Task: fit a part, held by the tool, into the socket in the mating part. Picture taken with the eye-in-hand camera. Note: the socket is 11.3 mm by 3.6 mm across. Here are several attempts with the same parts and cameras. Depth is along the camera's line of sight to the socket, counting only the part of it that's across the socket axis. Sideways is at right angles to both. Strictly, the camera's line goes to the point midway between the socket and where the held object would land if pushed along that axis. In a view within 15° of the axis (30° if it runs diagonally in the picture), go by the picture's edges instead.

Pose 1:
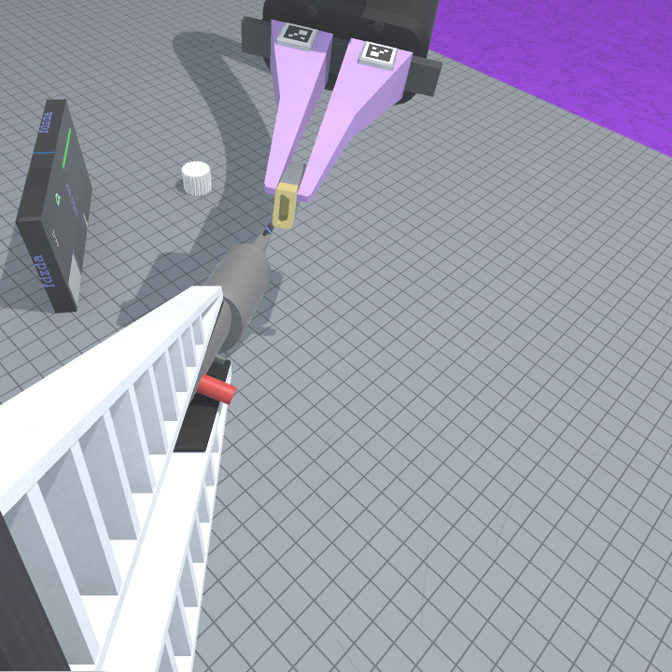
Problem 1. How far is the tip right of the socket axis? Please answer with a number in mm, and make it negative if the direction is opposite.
-1.8

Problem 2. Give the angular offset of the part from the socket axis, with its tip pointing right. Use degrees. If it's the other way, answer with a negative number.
4

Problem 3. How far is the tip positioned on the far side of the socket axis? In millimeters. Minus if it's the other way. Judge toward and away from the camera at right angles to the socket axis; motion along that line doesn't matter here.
4.7

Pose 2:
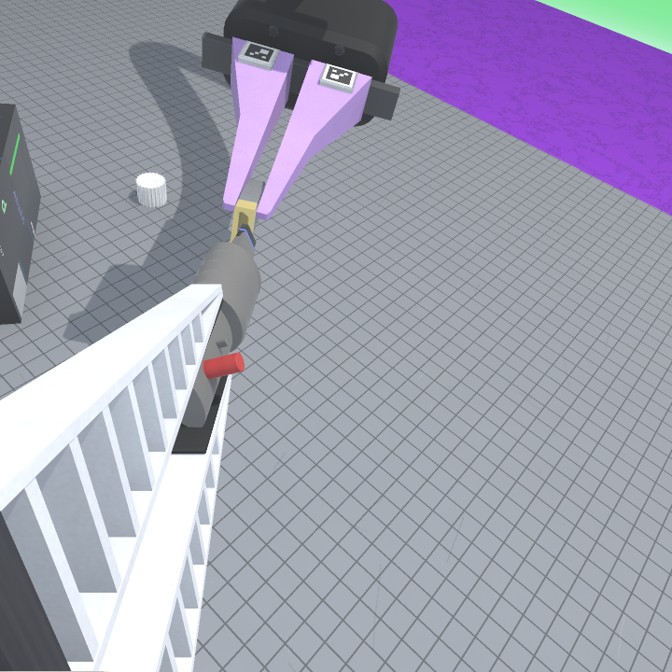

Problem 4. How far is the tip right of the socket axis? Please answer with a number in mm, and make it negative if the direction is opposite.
3.7

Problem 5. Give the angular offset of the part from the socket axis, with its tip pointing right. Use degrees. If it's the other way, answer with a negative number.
1

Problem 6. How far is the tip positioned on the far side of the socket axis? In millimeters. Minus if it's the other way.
-2.8

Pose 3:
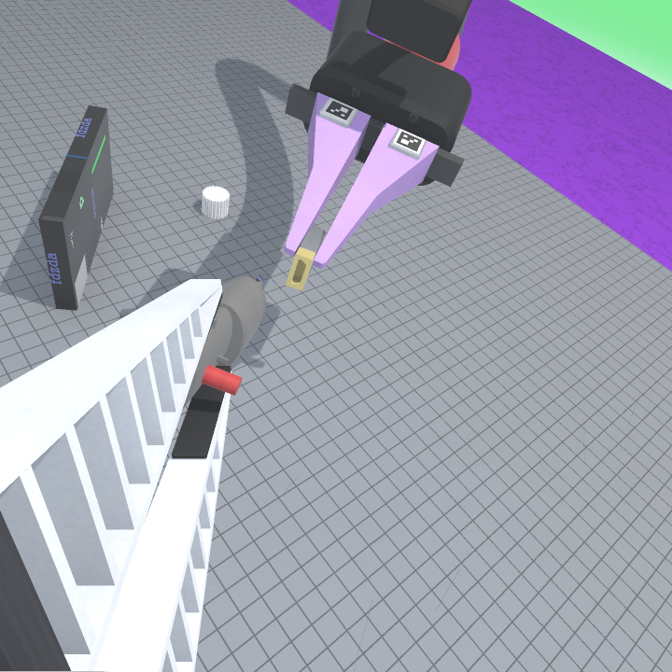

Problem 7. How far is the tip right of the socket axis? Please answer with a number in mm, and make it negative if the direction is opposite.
-11.4

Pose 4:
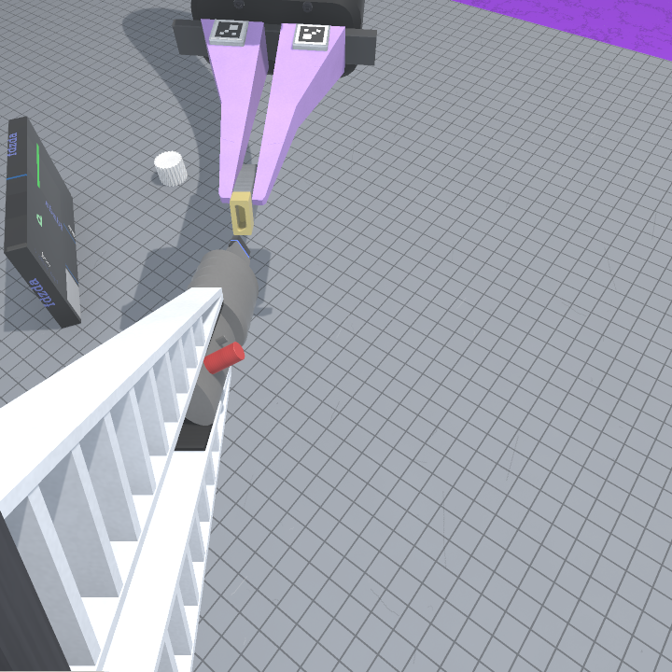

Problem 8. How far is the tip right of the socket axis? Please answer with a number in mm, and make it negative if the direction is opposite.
3.3

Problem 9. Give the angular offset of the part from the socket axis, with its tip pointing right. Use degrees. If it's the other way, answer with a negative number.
3

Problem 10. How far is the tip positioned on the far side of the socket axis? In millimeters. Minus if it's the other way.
-1.9

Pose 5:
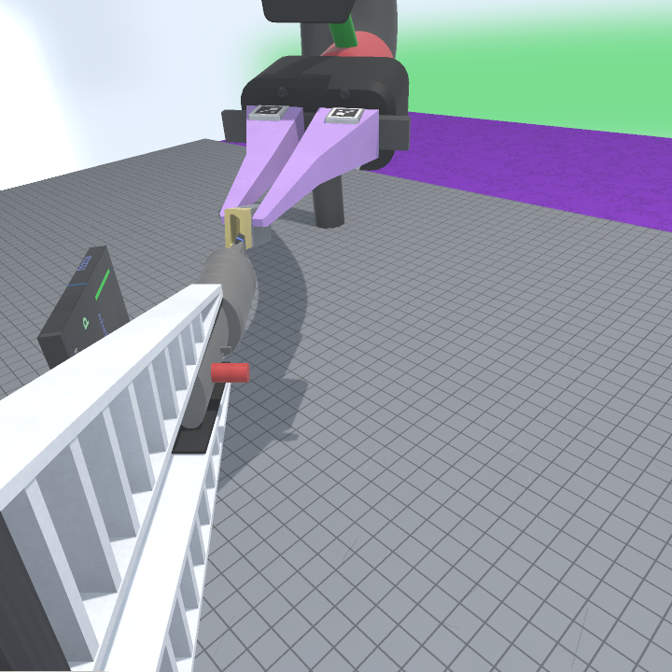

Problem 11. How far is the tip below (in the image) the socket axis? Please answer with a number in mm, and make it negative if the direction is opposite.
6.2

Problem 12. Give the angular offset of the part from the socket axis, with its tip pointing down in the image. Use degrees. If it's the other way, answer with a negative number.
-17

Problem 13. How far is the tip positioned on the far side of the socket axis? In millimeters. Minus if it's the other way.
-1.6

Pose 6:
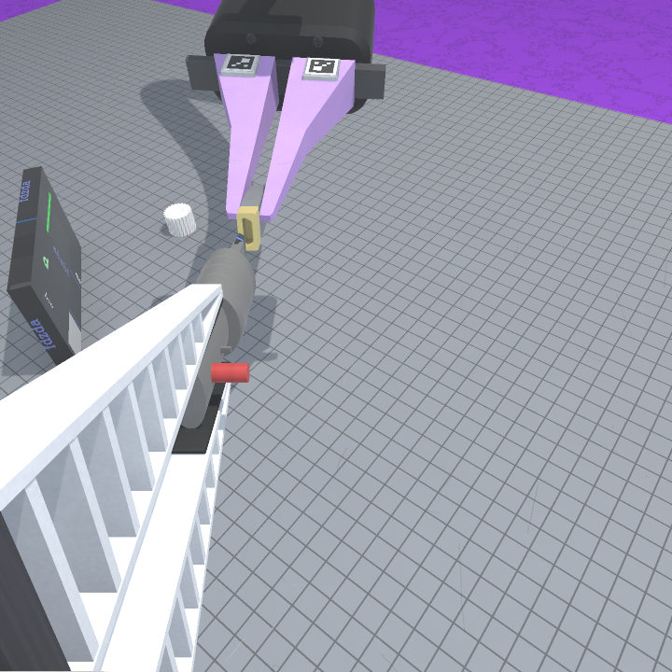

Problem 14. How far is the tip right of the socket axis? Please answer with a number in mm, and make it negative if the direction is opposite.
0.0

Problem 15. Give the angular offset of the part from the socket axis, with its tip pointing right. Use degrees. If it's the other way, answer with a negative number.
0

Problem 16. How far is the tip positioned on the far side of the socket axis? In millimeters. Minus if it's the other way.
0.0

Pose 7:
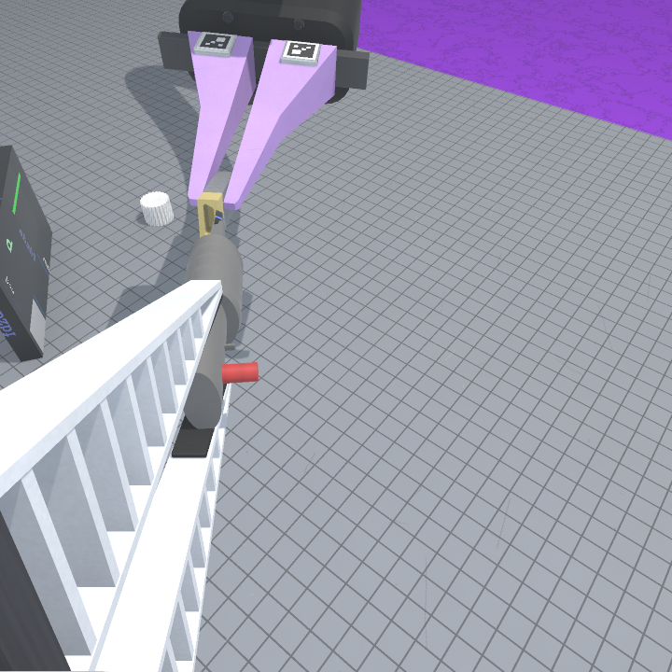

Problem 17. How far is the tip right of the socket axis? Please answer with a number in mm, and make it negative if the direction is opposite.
4.0

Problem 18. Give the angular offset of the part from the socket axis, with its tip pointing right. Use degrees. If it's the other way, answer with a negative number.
-9

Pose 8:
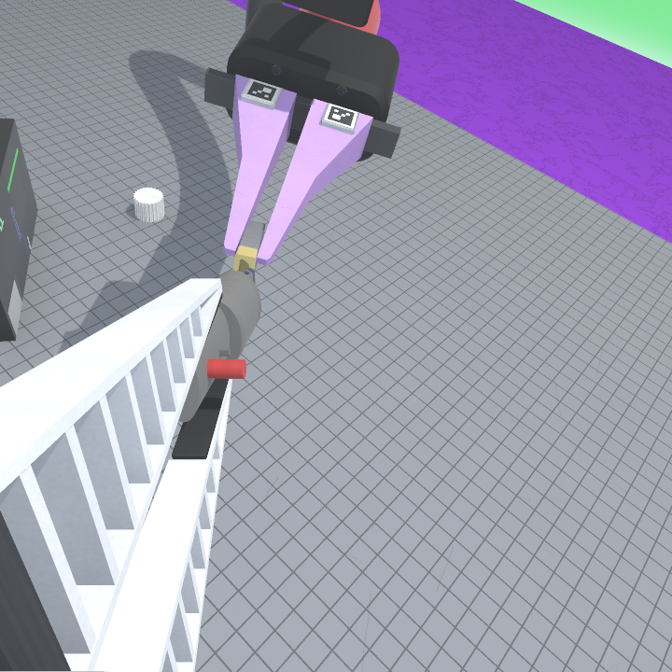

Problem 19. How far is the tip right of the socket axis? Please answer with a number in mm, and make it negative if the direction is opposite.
4.3

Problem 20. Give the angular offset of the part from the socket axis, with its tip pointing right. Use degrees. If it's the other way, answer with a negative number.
6
